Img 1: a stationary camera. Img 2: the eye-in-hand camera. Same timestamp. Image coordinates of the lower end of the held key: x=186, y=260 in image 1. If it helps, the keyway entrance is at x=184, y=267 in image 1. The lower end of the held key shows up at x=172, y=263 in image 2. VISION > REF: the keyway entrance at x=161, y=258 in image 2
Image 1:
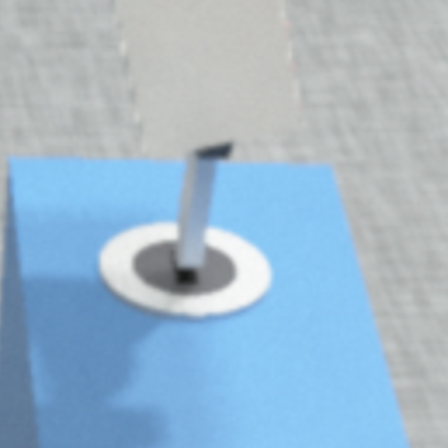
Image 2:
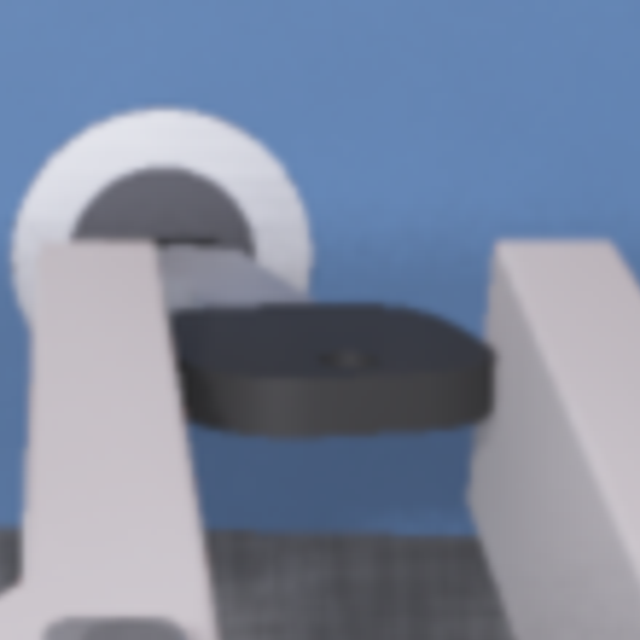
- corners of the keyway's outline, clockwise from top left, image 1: x=170, y=249, x=192, y=250, x=199, y=285, x=176, y=285
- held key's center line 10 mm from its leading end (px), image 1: x=193, y=206
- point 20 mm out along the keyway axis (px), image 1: x=198, y=142
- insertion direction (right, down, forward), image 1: [-0.05, 0.84, 0.53]
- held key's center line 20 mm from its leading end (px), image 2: x=249, y=318
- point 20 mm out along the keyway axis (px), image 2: x=184, y=312
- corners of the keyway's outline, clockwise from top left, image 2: x=103, y=237, x=221, y=239, x=219, y=279, x=102, y=276
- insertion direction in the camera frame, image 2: [0.00, -0.19, 0.98]
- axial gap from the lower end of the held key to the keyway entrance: 1.7 mm
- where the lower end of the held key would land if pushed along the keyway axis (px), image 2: x=171, y=259
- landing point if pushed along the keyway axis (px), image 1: x=185, y=270

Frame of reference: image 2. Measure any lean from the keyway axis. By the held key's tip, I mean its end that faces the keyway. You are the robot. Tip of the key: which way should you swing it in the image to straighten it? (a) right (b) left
a

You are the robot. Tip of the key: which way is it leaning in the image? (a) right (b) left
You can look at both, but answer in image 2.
b

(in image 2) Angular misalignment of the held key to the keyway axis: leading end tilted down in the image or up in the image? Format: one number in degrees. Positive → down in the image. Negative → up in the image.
0
